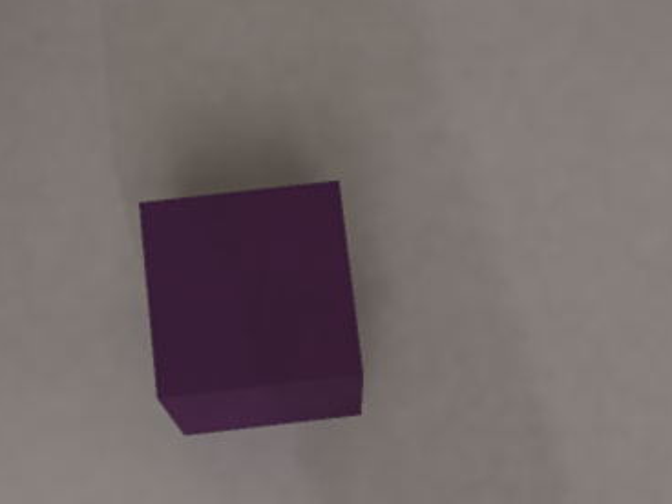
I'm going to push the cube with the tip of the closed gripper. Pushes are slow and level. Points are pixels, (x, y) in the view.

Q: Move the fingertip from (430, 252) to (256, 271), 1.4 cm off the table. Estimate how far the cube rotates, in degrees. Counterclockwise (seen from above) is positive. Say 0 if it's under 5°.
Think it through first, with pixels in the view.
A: In the view, it goes mostly left.
The center of mass is at (257, 315). Projected to the push's height, it's at (260, 327).
The push's line passes above the center of mass.
Pushing left, above the center of mass, turns it counterclockwise.
Answer: 41
